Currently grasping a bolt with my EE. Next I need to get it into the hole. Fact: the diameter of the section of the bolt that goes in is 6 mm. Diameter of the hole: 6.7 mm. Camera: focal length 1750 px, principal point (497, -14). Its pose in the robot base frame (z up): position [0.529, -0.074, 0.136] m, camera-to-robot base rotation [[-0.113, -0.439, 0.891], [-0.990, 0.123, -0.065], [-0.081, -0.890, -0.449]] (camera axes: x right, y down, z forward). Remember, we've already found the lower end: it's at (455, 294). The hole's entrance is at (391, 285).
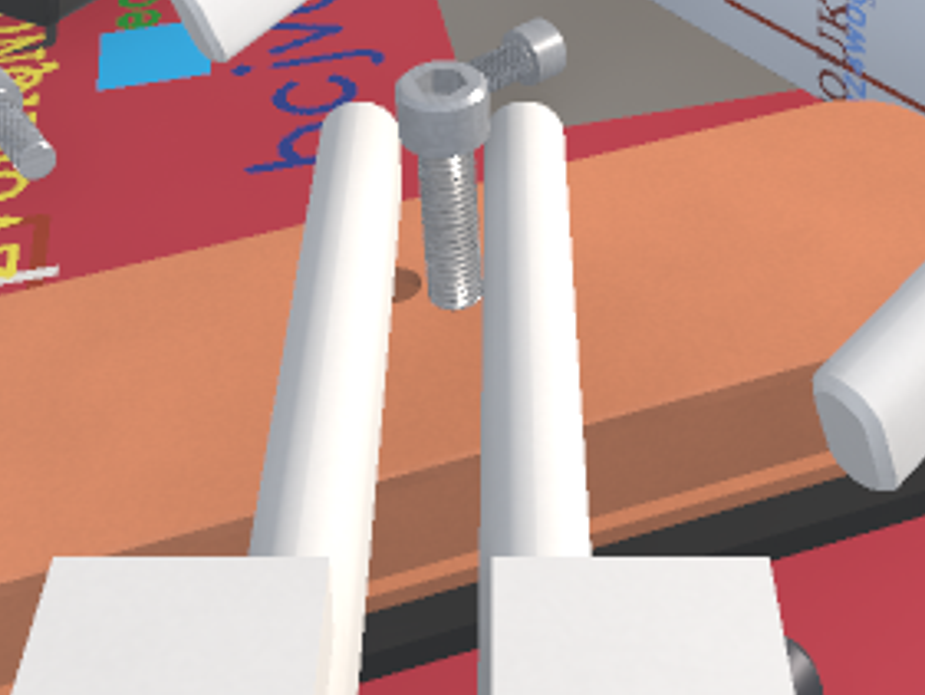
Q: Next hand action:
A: Swing the bolt's rear end 2 degrees farther from the camera, pivoting on its lower end. Shift the bolt 6.7 mm left and 7.4 mm farther from the camera. Then push it straight in.
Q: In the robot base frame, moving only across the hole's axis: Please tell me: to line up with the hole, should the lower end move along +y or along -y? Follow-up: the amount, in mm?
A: +y, 6.7 mm
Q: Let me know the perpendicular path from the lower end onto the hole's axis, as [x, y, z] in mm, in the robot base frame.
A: [7.4, 6.7, 0.0]
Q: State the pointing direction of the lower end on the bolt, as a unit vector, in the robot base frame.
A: [0.04, 0.03, -1.00]
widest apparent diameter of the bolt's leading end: 54 px
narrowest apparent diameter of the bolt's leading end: 34 px
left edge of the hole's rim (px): (362, 289)
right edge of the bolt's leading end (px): (482, 291)
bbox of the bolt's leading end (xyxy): [428, 277, 482, 311]
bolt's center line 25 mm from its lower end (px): (441, 97)
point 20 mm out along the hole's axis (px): (371, 132)
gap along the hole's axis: 3.2 mm
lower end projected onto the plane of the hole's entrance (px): (458, 317)
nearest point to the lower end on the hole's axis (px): (388, 262)
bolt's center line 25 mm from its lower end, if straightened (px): (432, 92)
